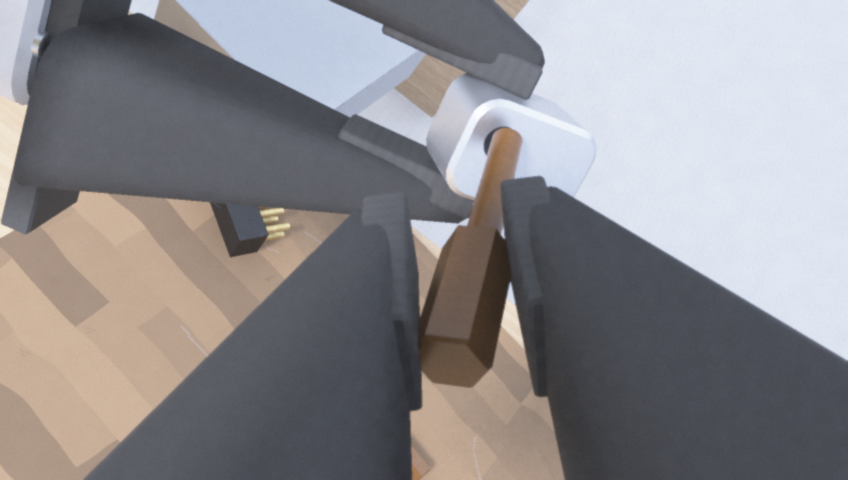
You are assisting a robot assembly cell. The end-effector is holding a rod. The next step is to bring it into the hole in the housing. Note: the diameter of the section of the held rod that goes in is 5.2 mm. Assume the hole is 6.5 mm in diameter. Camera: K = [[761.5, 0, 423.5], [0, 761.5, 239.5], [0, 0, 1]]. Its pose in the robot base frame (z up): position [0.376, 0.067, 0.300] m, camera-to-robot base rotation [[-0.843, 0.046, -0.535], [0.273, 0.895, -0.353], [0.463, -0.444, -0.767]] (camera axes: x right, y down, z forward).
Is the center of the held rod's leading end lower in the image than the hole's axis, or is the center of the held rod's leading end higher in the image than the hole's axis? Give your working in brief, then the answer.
Tip at (507, 140), hole at (501, 144)
Gap along the axis ≈ 2.7 mm
Pushed straight in, it lands at (502, 134)
Its miss has a component of 9.4 px toward the top of the picture
Scale that way ≈ 5.42 px/mm
Offset = 9.4 / 5.42 = 1.7 mm
Final answer: higher
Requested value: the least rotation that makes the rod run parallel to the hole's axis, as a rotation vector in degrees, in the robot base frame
[18, -17, 16]
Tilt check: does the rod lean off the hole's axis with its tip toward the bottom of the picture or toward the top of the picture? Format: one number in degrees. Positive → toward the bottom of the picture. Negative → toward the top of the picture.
-12
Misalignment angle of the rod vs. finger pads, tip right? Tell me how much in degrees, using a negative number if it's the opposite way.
16
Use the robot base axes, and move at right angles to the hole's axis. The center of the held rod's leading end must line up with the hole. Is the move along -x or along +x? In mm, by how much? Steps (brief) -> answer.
Move right ≈ -0.1 mm, along [-0.93, 0.09, 0.35]
Move toward the bottom of the picture ≈ 1.7 mm, along [-0.23, 0.60, -0.77]
x: -0.1 × -0.93 + 1.7 × -0.23 = -0.3 mm
Final answer: -x, 0.3 mm
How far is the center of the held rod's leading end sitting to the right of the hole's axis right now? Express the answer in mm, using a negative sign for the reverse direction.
0.1
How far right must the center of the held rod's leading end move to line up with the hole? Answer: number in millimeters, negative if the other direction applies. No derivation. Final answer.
-0.1
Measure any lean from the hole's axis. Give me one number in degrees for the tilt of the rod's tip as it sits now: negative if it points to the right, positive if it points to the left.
-26°
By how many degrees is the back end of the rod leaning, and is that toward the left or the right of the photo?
26°, toward the left.
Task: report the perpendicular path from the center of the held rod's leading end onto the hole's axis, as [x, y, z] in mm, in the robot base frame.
[-0.3, 1.0, -1.4]
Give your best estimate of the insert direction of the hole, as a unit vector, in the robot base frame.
[-0.28, -0.80, -0.53]
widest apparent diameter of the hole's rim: 38 px
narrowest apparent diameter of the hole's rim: 33 px
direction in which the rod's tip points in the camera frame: [0.23, -0.66, 0.71]
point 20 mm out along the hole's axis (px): (543, 195)
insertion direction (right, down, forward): [-0.23, -0.49, 0.84]
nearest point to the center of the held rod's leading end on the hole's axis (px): (506, 150)
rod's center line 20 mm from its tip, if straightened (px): (551, 192)
